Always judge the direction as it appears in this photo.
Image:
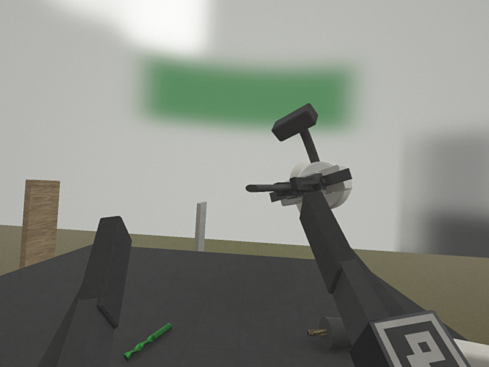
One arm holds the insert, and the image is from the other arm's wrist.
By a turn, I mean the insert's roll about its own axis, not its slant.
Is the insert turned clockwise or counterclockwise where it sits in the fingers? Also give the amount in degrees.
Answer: 19° clockwise
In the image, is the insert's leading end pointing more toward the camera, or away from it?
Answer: toward
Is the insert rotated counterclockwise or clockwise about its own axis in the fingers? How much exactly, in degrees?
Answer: 19° clockwise
